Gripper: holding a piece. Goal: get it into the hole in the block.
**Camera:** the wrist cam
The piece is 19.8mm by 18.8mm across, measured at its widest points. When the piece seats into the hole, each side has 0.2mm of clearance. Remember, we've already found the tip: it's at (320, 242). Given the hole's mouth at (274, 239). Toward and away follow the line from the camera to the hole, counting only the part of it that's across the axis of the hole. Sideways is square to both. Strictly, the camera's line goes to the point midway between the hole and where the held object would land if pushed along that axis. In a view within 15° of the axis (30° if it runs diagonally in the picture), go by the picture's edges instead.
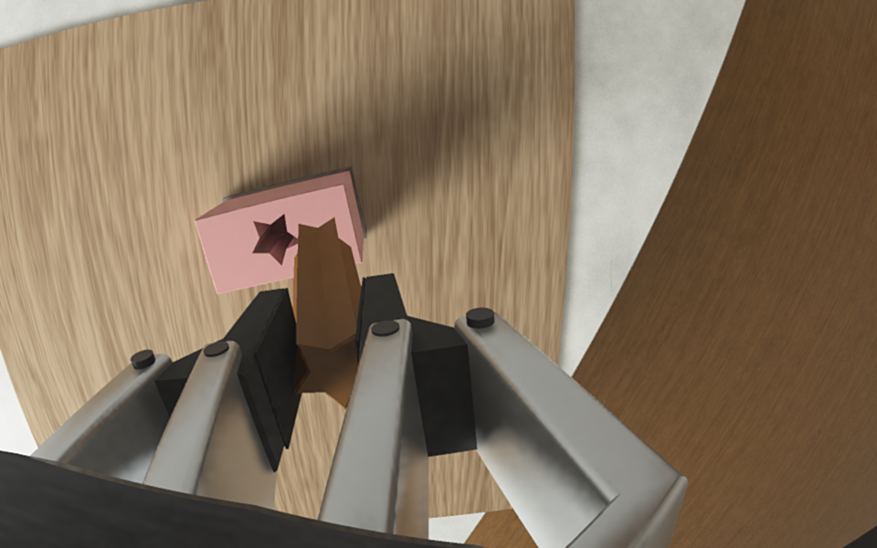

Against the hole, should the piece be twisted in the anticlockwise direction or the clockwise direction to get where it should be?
anticlockwise
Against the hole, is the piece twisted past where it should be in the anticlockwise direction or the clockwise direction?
clockwise
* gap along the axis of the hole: 19 mm
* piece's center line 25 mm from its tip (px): (323, 273)
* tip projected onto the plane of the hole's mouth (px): (325, 230)
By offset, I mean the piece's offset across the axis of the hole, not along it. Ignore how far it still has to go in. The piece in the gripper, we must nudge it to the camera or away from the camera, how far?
Away from the camera, 13 mm.
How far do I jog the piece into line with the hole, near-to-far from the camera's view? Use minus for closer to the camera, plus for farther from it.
+13 mm
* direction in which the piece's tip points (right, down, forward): [-0.26, -0.40, 0.88]
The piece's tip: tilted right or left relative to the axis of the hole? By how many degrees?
9.5 degrees left
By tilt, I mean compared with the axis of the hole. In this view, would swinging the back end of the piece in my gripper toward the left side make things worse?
No
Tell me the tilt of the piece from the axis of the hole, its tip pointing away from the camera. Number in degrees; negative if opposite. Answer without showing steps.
-1.3
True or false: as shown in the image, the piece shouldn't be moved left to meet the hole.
False
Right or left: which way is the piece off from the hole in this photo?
It's off to the right.
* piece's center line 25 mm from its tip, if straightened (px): (312, 264)
